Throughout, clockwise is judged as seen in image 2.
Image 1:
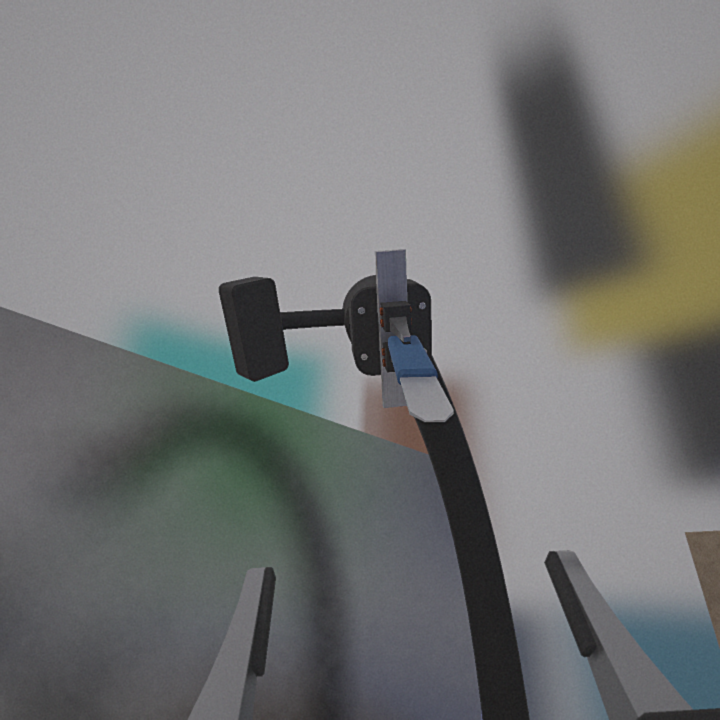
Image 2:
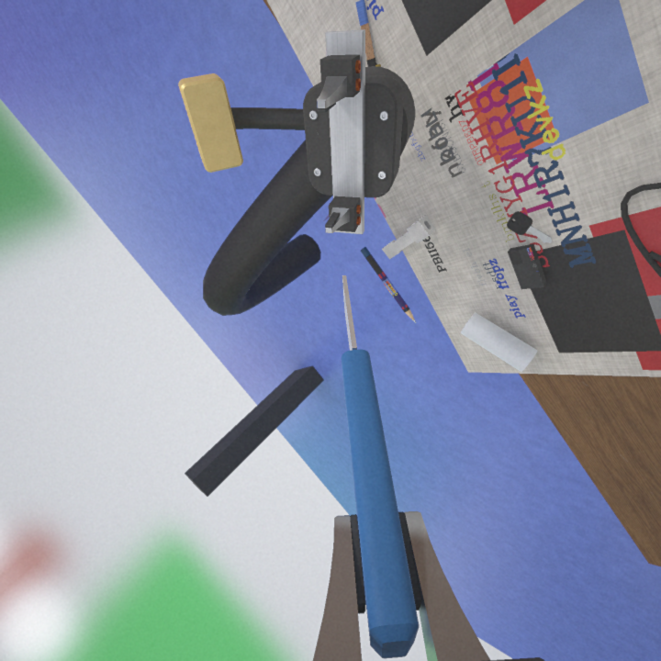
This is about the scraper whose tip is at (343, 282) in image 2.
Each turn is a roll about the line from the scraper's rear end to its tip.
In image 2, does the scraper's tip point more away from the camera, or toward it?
Away
